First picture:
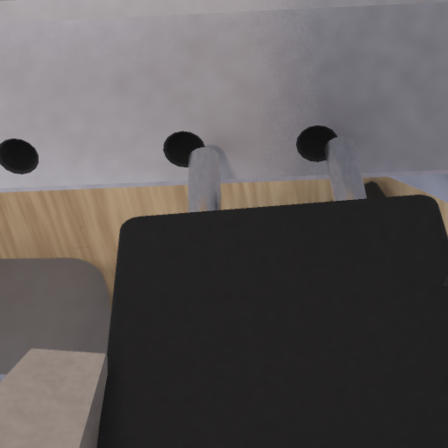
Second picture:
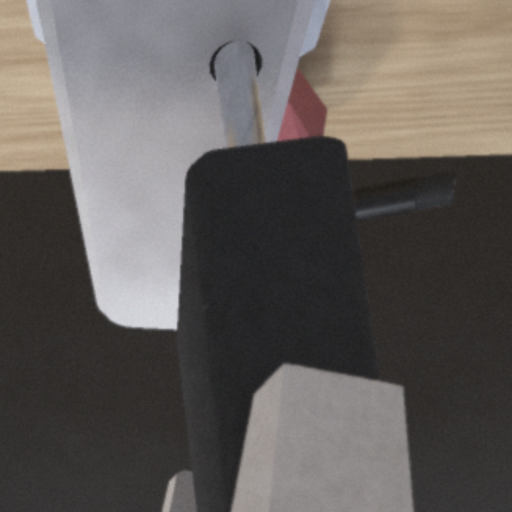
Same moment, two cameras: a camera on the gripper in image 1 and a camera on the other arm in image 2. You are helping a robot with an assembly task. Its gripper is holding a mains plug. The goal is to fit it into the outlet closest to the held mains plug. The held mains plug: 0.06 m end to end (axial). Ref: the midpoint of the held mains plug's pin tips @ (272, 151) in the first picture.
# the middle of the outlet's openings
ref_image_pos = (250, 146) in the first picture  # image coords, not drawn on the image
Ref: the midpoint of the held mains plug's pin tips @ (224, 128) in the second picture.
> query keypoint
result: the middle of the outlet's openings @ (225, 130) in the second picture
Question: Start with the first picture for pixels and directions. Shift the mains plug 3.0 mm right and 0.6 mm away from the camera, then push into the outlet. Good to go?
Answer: No. That move goes the wrong way. Swing the mains plug's back end 3° left and 10° towards the camera, pivoting on its tip. Shift the mains plug 3.0 mm left and 0.6 mm away from the camera. Then push it straight in.

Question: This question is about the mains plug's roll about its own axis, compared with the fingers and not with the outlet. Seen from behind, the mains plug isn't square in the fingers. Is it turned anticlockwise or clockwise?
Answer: anticlockwise

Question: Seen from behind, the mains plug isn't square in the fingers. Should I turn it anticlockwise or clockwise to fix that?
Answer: clockwise
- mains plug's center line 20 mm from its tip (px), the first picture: (281, 259)
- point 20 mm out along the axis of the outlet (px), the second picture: (216, 280)
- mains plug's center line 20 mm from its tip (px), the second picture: (243, 280)
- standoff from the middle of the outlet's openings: 2.2 mm
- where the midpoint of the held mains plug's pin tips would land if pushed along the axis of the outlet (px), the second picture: (225, 111)
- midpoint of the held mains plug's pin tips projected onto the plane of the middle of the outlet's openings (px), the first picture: (271, 143)

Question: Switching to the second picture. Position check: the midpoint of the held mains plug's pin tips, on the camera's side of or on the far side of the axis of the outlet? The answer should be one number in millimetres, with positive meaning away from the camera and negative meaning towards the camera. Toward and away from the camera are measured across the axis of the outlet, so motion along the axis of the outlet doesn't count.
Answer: -3.1

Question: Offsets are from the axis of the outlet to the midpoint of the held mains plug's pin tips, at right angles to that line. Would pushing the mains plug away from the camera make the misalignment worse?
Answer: No
